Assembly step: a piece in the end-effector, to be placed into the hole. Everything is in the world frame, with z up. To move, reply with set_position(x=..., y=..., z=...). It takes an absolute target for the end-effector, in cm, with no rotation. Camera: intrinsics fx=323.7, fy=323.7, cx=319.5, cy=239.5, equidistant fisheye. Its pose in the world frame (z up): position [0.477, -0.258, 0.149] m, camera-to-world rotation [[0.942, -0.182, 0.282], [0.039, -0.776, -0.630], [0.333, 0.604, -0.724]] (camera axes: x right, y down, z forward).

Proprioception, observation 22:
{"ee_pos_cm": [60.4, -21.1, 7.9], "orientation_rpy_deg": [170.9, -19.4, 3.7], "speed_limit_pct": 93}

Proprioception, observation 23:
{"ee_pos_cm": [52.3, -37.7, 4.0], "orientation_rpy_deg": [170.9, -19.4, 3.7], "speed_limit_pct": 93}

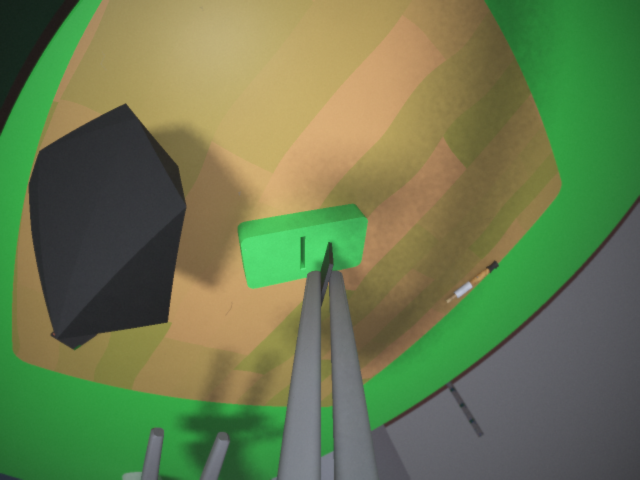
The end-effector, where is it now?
[52.3, -37.7, 4.0]
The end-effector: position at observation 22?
[60.4, -21.1, 7.9]
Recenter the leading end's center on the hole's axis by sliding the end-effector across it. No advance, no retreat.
set_position(x=51.2, y=-37.5, z=4.0)
